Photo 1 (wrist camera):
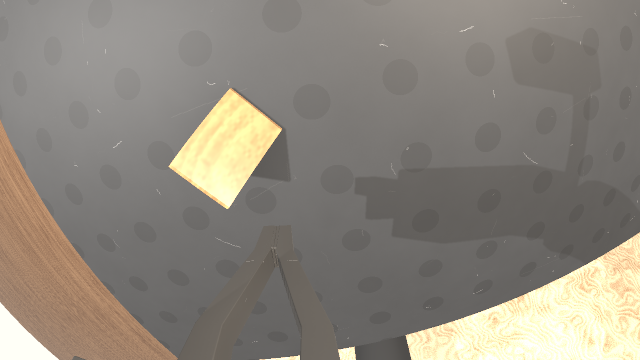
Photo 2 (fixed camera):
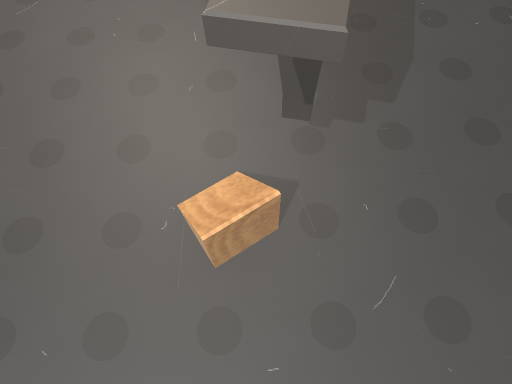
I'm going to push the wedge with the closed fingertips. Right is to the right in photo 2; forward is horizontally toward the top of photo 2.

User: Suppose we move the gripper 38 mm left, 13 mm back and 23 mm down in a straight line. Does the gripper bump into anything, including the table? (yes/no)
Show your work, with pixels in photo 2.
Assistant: Path of the gripper's tip: [298, 107] to [218, 161]
Height above the table: 65 mm to 43 mm
Nothing is in the way.
Answer: no
